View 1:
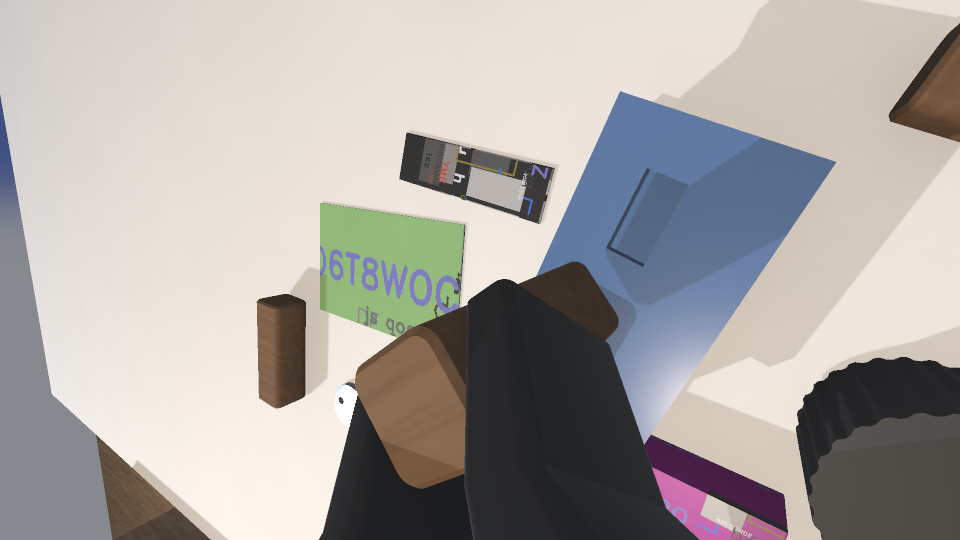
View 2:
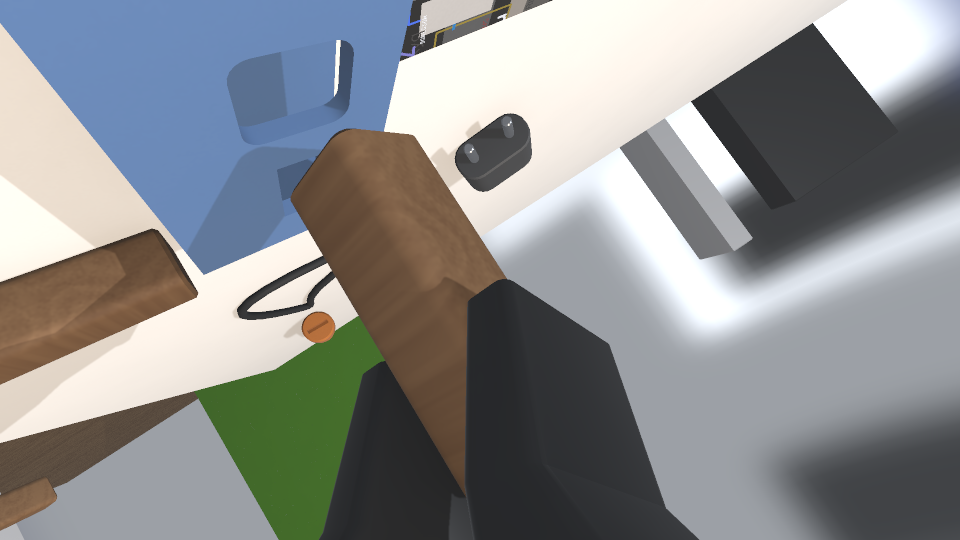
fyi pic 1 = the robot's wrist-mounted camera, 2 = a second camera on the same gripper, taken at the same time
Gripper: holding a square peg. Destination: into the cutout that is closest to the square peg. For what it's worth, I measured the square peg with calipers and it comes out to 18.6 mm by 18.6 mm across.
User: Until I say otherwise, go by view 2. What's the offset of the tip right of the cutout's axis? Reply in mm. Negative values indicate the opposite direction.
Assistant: +1.6
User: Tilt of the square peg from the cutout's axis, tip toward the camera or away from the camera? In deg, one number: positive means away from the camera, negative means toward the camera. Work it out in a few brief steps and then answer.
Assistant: If it were straight, the square peg would be seen about 64° from end-on
It's seen about 63° from end-on
Its rear end leans 64 - 63 = 1° toward the camera, so its tip points away from the camera
Answer: +1
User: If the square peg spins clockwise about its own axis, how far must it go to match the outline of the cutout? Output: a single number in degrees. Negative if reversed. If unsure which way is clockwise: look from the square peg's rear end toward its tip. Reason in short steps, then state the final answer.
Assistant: Across its tip, its midline runs from (329, 194) to (379, 131)
Matched to the cutout, that would run from (350, 189) to (356, 134)
So it's rolled about 30° clockwise
Answer: -30
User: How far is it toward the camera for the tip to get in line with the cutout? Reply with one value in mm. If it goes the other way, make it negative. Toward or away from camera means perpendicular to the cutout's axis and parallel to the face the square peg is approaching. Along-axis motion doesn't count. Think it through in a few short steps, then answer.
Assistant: View 2: tip at (352, 164), cutout at (297, 96)
View 1: tip at (570, 308), cutout at (590, 319)
Let g be the gap along the axis, d the offset away from view 2's camera, and s the offset to the right in view 2
s ≈ 1.6 mm
In view 2 it looks 12.8 mm out along the axis: 0.82 g + 0.58 d - 0.01 s = 12.8
In view 1 it looks 2.2 mm out along the axis: 0.4 g - 0.66 d + 0.63 s = 2.2
Solving: g = 11.8 mm, d = 5.4 mm
Answer: +5.4
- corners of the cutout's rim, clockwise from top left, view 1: (574, 270), (642, 308), (606, 369), (546, 329)
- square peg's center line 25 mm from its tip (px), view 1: (523, 340)
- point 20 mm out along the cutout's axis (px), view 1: (561, 340)
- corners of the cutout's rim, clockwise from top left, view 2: (221, 64), (355, 35), (348, 117), (245, 150)
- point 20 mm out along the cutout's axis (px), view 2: (362, 199)
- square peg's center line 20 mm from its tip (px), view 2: (413, 262)
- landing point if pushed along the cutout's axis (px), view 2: (317, 109)
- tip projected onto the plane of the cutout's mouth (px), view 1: (587, 298)
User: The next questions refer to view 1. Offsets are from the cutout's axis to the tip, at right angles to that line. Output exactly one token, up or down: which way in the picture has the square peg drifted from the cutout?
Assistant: up
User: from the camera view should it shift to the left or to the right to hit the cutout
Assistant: to the right
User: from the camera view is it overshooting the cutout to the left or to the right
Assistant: to the left
